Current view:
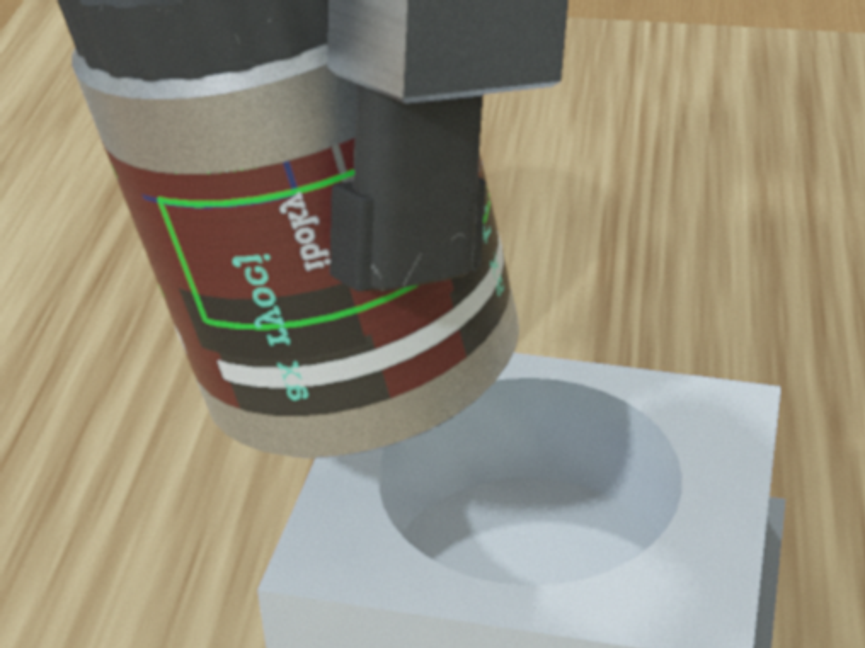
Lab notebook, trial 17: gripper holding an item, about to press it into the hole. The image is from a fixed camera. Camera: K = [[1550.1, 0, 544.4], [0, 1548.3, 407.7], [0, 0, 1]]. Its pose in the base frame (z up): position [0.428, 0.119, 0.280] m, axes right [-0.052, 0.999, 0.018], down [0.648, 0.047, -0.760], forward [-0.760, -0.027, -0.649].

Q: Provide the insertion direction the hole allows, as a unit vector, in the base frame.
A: [0.00, 0.00, -1.00]

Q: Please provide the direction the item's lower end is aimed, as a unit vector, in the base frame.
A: [0.05, 0.20, -0.98]

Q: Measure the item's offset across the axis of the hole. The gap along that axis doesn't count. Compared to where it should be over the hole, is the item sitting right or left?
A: left

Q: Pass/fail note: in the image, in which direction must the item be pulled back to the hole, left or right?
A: Right

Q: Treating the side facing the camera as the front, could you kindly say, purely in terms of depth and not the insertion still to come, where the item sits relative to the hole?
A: In front of it

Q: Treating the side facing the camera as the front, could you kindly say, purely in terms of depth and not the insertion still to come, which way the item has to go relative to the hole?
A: Toward the back

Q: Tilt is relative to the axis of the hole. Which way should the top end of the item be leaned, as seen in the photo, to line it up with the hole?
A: Right

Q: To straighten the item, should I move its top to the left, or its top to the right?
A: Top to the right

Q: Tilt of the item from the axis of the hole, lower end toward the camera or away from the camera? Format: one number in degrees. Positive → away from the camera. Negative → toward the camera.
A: -4

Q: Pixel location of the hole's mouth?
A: (530, 473)

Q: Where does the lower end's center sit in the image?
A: (364, 362)

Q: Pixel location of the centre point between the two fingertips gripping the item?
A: (293, 209)

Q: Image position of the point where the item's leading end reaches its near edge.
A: (357, 454)

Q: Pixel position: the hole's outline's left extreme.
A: (378, 478)

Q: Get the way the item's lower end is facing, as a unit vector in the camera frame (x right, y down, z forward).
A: [0.18, 0.78, 0.59]

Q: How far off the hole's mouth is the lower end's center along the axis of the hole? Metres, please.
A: 0.0316 m

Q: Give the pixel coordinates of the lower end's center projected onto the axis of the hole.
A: (532, 355)

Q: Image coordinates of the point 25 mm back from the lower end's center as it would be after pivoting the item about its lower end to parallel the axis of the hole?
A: (356, 255)

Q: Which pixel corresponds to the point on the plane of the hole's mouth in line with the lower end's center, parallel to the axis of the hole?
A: (373, 481)

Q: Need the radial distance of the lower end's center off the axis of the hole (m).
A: 0.0326

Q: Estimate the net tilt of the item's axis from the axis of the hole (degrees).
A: 12
